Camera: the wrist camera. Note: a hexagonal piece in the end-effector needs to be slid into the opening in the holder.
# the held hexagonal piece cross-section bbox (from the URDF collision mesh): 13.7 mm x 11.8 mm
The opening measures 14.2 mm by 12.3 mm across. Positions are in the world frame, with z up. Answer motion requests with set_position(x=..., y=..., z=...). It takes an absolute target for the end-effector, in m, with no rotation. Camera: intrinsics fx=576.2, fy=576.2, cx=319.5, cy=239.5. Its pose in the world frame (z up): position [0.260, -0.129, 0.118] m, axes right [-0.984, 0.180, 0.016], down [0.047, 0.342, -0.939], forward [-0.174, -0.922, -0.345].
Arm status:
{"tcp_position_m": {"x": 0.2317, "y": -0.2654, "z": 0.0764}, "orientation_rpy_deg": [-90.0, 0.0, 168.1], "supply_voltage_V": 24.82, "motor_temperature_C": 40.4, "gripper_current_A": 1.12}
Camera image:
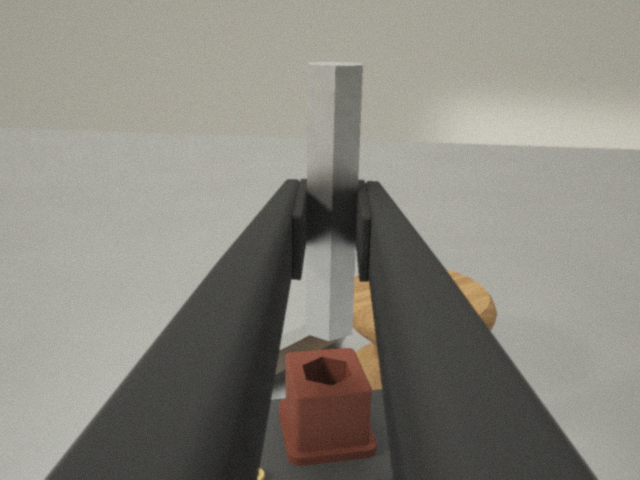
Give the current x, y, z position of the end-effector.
{"x": 0.2317, "y": -0.2654, "z": 0.0764}
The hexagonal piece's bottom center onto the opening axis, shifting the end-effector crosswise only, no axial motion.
set_position(x=0.2318, y=-0.2664, z=0.0764)
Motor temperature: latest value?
40.4 C
